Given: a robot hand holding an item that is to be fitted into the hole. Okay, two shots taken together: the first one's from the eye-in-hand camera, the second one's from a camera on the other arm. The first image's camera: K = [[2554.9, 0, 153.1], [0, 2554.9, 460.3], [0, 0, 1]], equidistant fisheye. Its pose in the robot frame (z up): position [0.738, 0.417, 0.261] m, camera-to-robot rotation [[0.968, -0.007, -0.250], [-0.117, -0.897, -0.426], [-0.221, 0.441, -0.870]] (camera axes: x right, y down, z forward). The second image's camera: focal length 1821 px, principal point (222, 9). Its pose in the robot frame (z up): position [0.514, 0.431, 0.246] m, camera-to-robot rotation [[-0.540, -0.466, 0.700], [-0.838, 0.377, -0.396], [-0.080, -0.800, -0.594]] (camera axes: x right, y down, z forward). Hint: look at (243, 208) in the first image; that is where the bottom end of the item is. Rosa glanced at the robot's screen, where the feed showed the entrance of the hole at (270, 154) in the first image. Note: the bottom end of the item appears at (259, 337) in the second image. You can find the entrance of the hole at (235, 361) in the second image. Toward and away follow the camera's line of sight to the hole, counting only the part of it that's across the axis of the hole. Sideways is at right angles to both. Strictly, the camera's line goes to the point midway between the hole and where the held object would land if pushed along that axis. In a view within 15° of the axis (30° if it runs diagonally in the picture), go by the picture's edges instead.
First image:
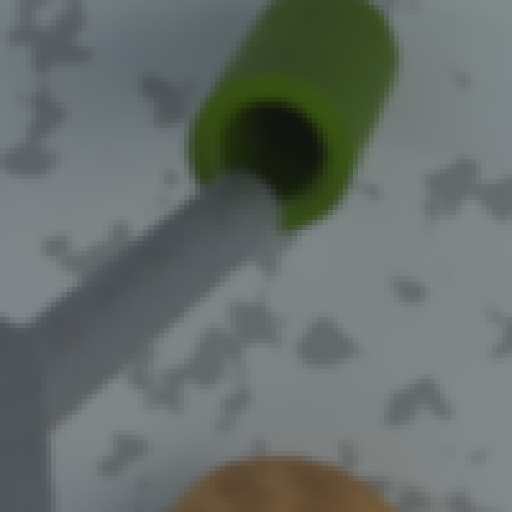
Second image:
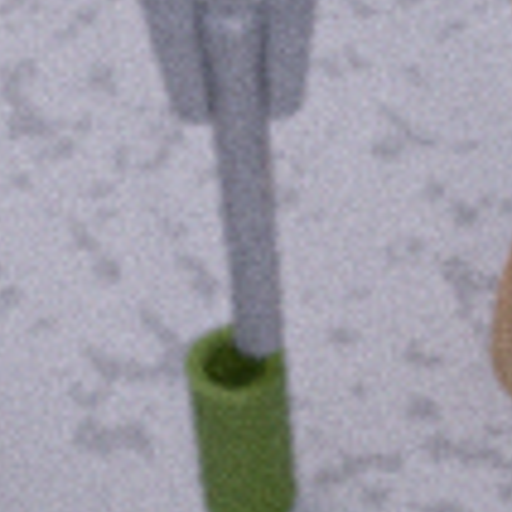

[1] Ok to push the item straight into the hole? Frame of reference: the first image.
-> Not yet. Swing the item's back end 10° right, pivoting on its leading end. Shift the item 4 mm to the near side. Then push it straight in.
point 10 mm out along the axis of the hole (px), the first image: (250, 190)
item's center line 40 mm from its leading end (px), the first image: (78, 344)
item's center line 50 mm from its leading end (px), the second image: (240, 130)
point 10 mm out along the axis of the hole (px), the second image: (230, 316)
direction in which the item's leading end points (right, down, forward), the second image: [0.07, 0.69, 0.72]
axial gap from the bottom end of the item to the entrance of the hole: 5 mm
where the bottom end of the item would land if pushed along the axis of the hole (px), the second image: (261, 358)
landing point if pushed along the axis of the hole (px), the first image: (253, 190)
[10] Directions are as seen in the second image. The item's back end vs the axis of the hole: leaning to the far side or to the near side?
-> near side
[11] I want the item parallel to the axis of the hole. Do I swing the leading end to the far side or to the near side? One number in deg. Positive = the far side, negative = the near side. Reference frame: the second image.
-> -10
